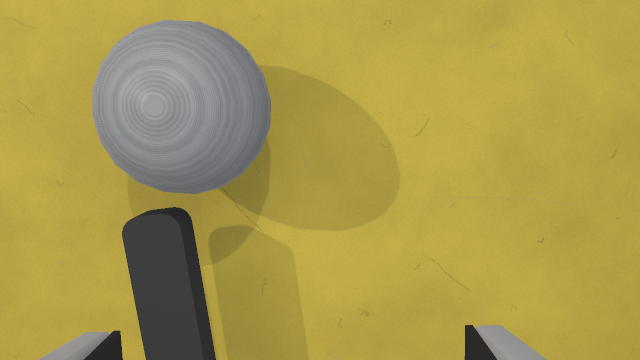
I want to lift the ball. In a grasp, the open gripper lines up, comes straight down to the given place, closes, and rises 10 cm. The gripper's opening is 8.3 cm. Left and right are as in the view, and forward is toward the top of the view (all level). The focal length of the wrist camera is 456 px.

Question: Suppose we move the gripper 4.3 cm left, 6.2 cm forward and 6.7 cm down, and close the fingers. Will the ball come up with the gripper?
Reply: Yes
